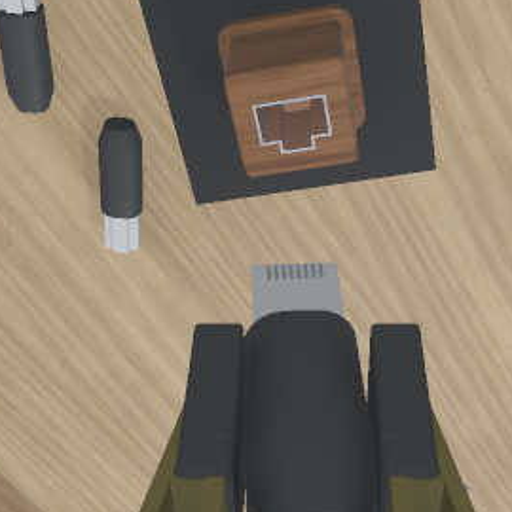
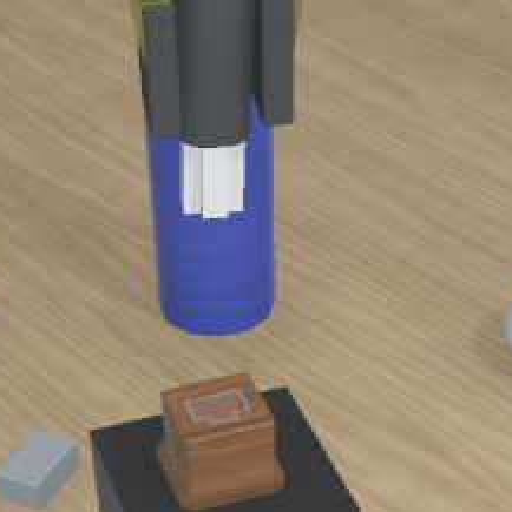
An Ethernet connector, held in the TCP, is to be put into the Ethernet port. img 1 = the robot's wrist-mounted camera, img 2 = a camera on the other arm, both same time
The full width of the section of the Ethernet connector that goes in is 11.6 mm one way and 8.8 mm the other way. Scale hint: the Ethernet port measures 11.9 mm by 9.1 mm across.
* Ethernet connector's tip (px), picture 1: (294, 282)
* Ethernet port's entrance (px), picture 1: (292, 120)
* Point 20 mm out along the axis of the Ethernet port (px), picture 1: (291, 179)
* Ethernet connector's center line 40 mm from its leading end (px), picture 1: (312, 494)
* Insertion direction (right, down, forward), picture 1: [0.00, -0.66, 0.75]
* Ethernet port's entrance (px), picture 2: (217, 405)
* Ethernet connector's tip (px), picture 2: (211, 205)
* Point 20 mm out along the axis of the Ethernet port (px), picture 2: (213, 329)
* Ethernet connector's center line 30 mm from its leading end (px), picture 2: (213, 54)
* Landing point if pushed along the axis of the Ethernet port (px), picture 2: (220, 404)
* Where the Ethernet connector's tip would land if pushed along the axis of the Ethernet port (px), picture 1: (297, 118)
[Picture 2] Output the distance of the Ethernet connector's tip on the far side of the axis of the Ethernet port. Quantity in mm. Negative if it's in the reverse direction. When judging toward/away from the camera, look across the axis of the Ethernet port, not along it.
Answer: 1
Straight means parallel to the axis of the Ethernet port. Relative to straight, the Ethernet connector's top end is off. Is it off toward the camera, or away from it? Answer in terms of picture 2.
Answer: away
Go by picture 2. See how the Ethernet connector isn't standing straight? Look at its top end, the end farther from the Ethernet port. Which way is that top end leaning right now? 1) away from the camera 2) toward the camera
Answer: 1
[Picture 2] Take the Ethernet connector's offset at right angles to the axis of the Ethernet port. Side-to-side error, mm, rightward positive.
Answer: 1 mm
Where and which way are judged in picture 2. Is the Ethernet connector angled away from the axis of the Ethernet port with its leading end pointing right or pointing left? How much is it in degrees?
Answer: Left, 3.1 deg
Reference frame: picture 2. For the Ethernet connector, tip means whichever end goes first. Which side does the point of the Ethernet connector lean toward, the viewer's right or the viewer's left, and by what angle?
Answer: The viewer's left, 3.1°
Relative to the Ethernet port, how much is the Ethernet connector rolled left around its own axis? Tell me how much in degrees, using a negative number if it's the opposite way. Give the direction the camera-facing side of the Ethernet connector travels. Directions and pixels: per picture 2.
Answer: 9.6
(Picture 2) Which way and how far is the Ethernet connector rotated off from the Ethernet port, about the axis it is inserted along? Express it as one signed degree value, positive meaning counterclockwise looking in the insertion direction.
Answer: -9.6°
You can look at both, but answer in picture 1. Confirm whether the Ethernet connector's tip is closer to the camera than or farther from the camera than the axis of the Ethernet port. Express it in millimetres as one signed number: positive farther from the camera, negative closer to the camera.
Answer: 0
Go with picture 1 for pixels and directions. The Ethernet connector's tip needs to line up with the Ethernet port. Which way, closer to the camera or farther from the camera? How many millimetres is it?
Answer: 0 mm
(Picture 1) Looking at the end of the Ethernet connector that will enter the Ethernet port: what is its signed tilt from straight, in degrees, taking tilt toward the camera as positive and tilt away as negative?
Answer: -1.8°
